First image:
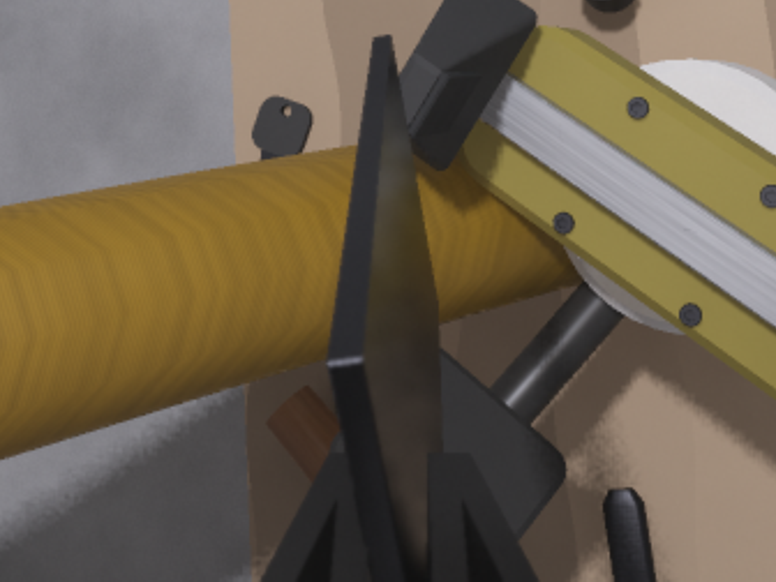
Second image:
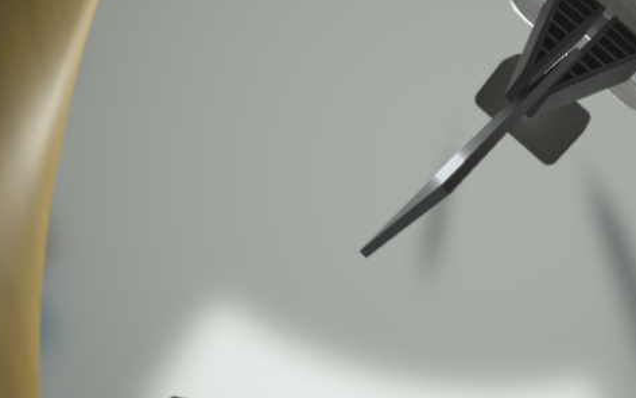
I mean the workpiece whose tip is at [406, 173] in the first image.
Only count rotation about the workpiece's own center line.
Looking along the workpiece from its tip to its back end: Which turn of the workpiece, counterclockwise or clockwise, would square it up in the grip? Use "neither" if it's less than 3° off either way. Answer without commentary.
counterclockwise

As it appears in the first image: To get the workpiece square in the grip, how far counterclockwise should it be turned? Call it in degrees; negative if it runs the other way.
-9
